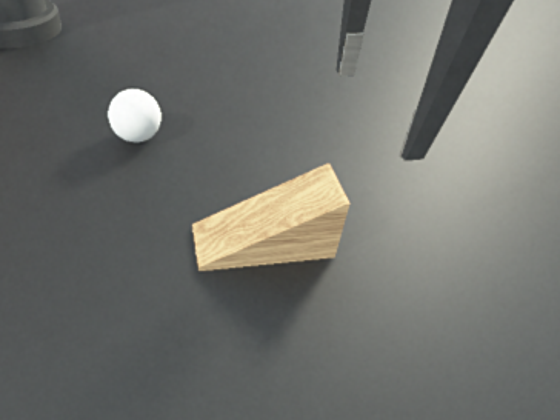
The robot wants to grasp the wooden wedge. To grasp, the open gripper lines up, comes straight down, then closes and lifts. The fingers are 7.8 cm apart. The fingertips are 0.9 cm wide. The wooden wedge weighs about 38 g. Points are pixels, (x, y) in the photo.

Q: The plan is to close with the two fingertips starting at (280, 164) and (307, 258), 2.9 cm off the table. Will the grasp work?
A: Yes.
